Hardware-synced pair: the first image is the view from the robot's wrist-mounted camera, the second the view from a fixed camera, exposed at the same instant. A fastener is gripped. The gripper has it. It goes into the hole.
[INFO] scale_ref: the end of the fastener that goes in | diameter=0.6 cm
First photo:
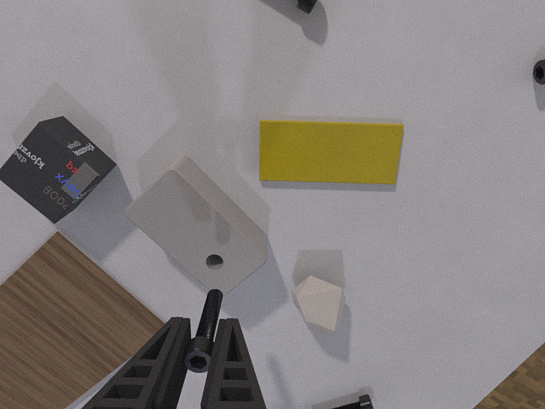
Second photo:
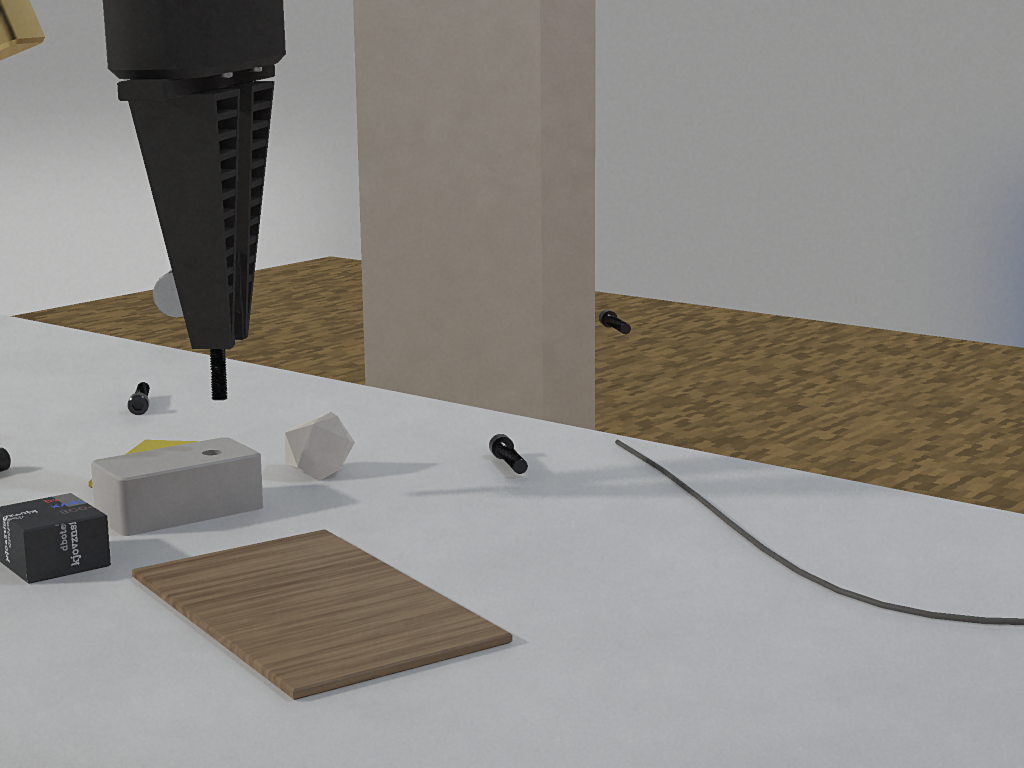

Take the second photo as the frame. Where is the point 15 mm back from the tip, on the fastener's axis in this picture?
(217,358)

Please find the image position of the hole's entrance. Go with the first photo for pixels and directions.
(214,262)

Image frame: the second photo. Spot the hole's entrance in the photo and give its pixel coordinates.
(212,452)

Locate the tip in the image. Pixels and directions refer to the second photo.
(219,398)

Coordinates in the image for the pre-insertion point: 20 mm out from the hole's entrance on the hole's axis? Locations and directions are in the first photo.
(206,289)

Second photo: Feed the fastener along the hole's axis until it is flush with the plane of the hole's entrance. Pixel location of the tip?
(222,450)

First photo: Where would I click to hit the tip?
(215,295)

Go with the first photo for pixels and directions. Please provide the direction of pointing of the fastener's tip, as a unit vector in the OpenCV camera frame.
[0.01, -0.36, 0.93]

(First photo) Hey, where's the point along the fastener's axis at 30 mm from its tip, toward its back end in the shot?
(200,353)

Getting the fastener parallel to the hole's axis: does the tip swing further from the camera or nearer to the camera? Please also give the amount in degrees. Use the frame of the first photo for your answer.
Further, 1°

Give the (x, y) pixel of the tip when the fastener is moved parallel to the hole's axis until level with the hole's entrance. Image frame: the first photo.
(222,268)

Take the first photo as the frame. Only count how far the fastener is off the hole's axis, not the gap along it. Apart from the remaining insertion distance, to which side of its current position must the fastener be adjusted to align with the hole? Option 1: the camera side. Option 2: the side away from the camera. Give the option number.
1

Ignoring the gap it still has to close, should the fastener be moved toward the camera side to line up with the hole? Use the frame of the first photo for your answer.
Yes
